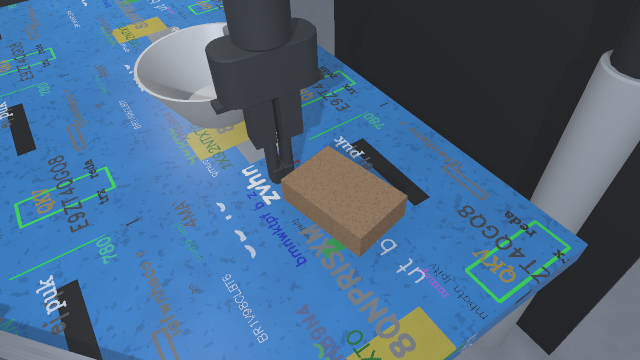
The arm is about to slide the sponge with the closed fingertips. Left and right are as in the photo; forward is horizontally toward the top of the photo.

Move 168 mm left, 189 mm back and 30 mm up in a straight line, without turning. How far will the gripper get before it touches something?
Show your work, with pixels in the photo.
Path of the gripper's tip: (281, 175) to (18, 349)
Height above the table: 11 mm to 41 mm
Nothing is in the way.
Answer: All the way
